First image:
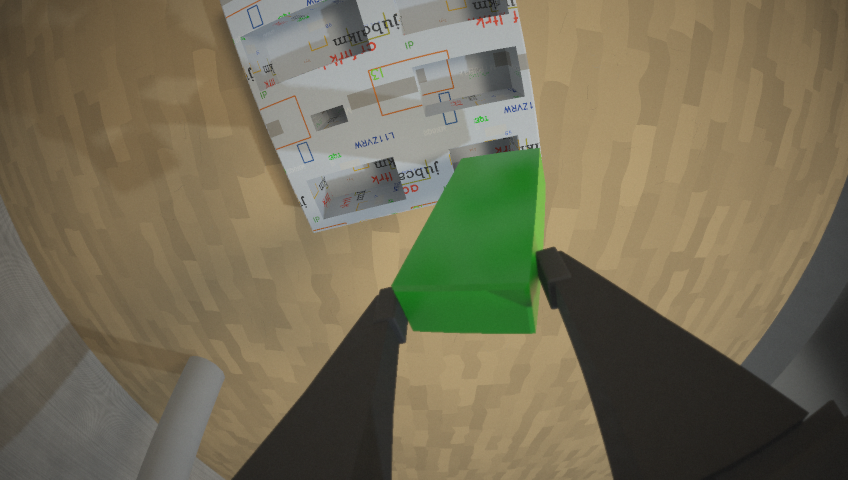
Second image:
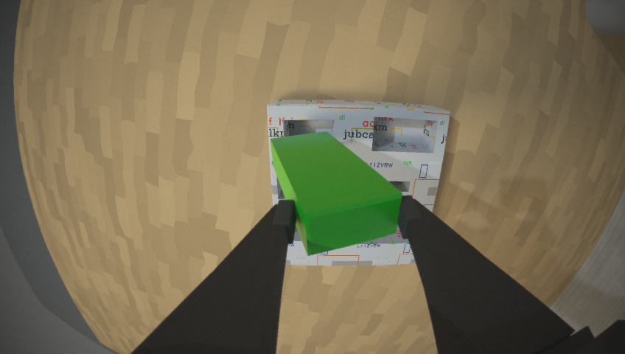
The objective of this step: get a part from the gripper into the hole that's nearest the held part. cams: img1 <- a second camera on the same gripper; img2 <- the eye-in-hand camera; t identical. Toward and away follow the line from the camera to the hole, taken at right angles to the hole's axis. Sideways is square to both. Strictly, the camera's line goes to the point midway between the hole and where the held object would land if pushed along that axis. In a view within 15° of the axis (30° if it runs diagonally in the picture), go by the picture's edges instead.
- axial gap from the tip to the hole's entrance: 27.2 mm
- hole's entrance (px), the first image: [486, 158]
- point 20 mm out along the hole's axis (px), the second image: [307, 139]
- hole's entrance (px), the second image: [308, 132]
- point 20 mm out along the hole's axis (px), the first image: [492, 173]
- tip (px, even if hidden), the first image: [504, 170]
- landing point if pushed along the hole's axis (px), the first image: [493, 150]
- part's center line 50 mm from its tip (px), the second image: [322, 179]
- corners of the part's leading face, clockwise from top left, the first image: [464, 159], [537, 149], [542, 181], [473, 189]

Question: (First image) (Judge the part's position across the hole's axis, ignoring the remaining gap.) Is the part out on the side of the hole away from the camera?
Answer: No

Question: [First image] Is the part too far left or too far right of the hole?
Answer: right

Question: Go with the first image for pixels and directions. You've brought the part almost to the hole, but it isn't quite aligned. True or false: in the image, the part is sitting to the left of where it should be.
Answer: False
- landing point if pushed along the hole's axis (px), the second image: [302, 137]
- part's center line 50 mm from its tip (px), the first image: [488, 228]
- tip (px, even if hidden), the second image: [299, 147]

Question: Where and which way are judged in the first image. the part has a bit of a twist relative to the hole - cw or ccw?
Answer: ccw

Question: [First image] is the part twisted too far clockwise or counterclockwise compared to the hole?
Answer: counterclockwise

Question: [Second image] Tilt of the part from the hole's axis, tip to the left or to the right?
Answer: left

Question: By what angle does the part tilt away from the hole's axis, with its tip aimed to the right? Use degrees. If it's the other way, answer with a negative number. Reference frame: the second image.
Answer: -18
